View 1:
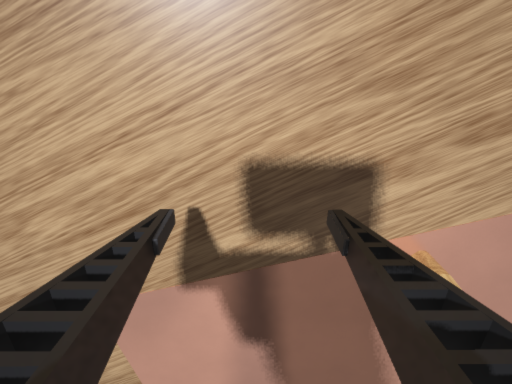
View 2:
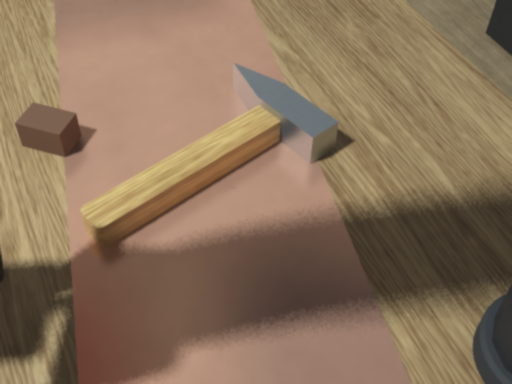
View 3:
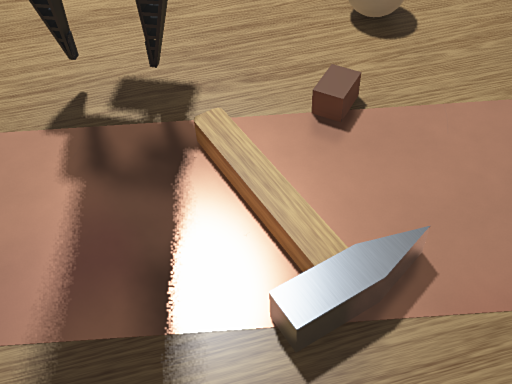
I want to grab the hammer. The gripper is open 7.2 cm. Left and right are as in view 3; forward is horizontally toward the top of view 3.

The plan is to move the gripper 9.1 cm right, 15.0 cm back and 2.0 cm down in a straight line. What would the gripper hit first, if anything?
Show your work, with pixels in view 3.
Path of the gripper's tip: [113, 61] to [204, 195]
Height above the table: 3.1 cm to 1.1 cm
After 7.3 cm, a finger hits the hammer at [193, 118].
Answer: The hammer
